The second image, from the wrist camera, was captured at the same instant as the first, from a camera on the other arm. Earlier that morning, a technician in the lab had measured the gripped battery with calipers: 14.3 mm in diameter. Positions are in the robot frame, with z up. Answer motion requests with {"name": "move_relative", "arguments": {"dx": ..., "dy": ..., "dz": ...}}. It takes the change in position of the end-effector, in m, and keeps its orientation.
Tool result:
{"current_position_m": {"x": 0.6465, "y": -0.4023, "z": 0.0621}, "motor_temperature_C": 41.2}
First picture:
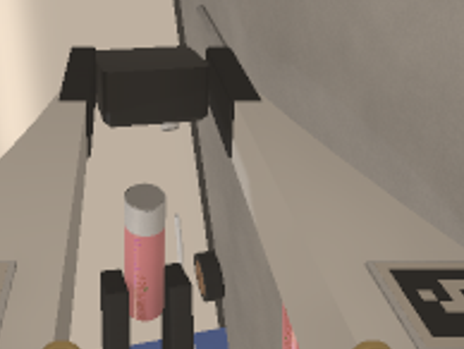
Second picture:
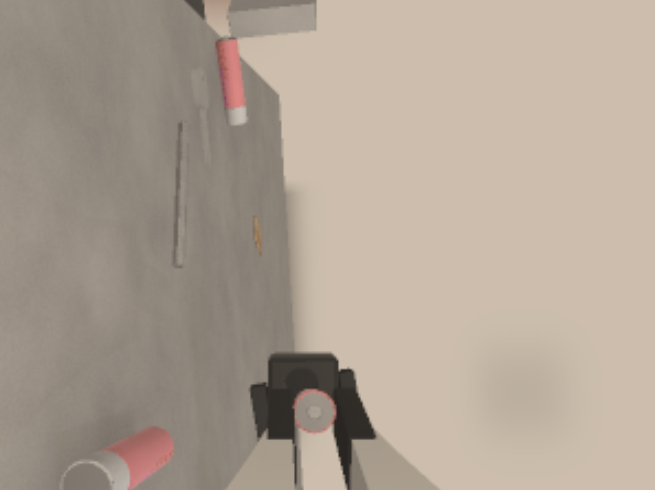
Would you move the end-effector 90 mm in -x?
{"name": "move_relative", "arguments": {"dx": -0.0900, "dy": 0.0000, "dz": 0.0000}}
